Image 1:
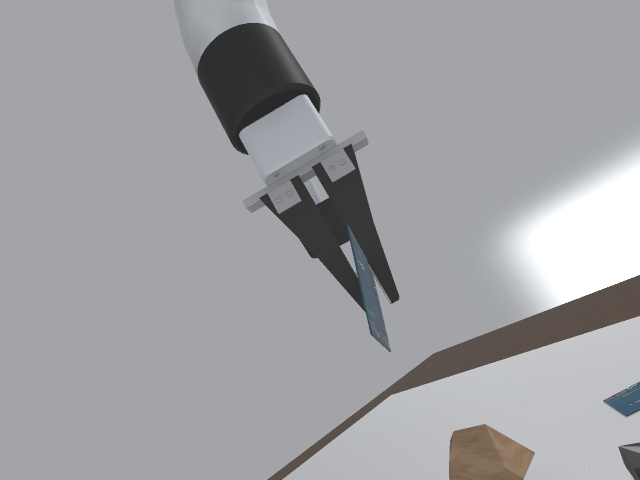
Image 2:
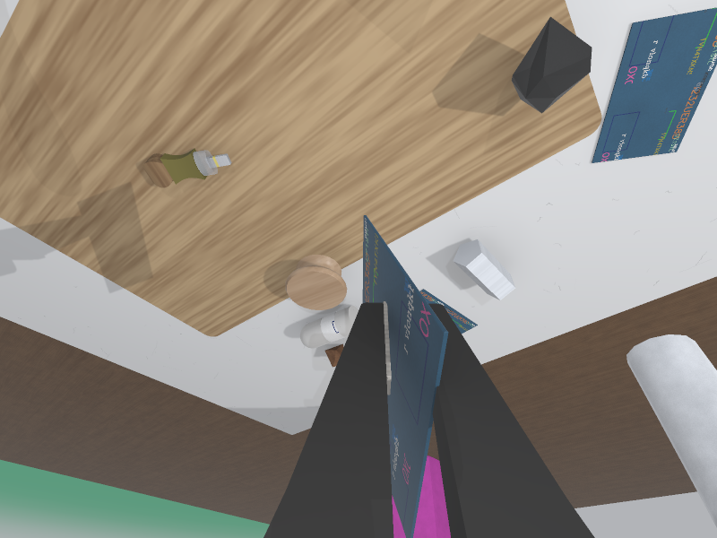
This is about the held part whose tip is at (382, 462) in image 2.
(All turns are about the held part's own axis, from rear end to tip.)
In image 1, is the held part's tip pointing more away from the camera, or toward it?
toward
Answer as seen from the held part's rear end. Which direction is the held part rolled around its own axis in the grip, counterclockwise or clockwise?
counterclockwise
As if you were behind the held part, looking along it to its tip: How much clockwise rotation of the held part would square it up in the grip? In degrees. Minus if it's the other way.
17
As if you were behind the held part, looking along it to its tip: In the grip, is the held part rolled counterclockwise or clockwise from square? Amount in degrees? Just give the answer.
counterclockwise, 17°
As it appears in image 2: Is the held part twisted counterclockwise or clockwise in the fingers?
counterclockwise
